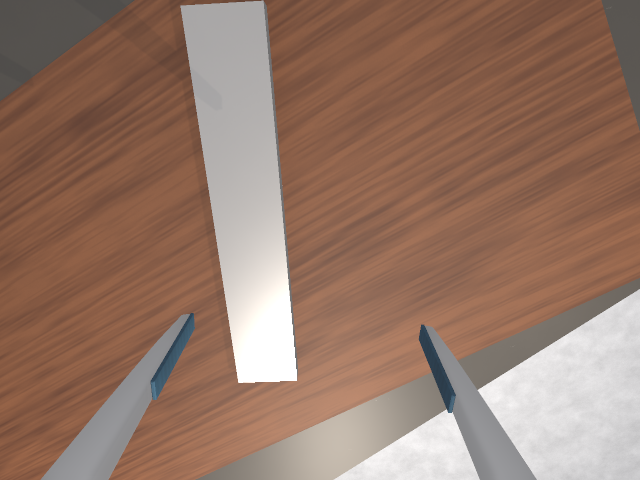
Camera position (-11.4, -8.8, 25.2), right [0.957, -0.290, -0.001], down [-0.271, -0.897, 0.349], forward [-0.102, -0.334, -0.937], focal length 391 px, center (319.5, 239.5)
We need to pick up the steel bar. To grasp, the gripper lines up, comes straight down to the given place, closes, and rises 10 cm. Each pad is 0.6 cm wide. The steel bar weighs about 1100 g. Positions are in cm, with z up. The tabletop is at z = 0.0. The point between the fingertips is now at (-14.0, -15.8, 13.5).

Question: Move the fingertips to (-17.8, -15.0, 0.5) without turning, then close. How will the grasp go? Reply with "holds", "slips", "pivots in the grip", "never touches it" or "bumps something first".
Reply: holds

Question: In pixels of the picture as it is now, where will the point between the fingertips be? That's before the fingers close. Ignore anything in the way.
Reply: (255, 220)

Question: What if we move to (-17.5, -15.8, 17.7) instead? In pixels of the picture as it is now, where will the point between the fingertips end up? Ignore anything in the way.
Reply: (171, 450)

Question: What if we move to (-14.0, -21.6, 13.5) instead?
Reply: (351, 447)

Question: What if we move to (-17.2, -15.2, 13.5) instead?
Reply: (216, 333)

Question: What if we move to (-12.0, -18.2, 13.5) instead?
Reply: (380, 366)

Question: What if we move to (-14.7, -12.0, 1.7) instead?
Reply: (283, 167)

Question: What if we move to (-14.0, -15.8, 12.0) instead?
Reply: (308, 303)

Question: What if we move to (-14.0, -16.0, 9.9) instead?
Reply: (311, 282)
